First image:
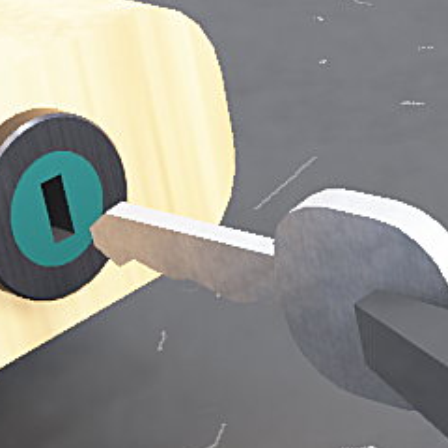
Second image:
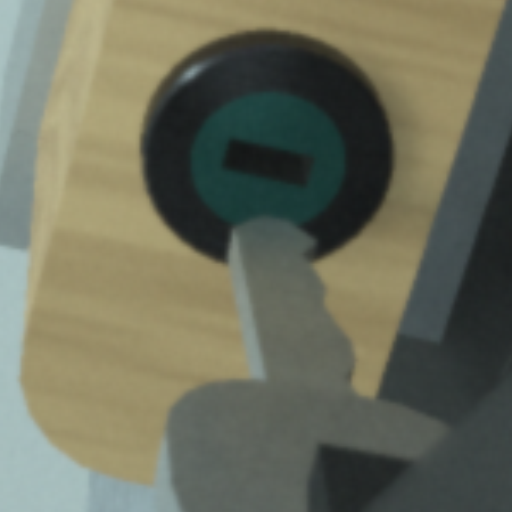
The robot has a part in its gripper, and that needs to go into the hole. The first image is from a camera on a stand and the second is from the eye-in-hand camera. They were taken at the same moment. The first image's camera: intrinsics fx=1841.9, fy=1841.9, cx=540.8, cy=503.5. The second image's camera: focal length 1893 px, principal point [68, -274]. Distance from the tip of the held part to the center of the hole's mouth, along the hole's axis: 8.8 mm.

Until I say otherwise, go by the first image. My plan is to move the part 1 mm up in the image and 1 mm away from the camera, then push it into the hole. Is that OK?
No. Swing the part's tail end 3° down in the image and 5° toward the camera, pivoting on its leading end. Turn it 3° clockwise, as seen from its tail end. Then make that move, and push it straight in.
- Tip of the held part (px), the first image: [100, 231]
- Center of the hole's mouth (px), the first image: [57, 209]
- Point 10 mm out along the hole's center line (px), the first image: [118, 228]
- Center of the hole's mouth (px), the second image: [267, 162]
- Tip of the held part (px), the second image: [270, 233]
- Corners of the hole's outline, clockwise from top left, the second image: [229, 137], [315, 156], [306, 187], [220, 168]
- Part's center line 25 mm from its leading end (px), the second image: [312, 402]
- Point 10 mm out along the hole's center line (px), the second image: [277, 225]
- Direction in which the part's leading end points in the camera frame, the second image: [-0.01, -0.20, 0.98]
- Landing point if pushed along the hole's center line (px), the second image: [262, 177]
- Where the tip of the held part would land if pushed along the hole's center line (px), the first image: [47, 213]
